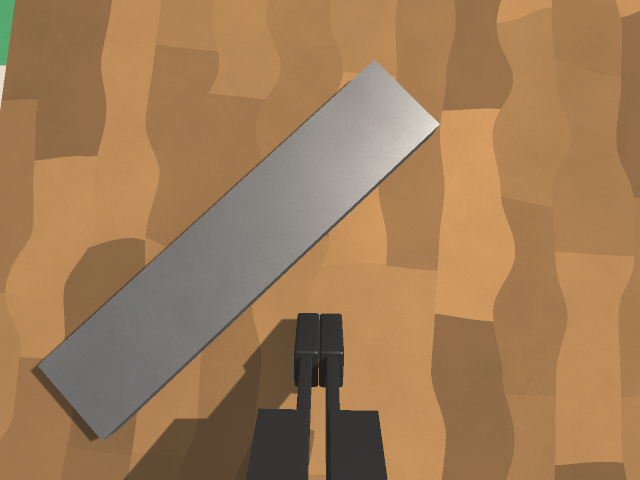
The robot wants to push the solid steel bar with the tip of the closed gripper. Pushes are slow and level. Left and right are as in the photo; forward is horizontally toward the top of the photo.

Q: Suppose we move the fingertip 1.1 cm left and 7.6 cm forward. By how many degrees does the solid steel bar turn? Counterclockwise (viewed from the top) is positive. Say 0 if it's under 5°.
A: 27

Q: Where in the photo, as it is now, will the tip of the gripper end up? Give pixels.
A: [291, 139]

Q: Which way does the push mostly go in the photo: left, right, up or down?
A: up

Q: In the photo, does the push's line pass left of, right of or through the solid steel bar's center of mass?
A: Right of it

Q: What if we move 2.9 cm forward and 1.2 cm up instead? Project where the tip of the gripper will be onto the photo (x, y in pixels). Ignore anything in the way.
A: [319, 252]

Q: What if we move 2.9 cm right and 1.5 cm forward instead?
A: [393, 290]

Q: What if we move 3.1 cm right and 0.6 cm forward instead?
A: [398, 313]
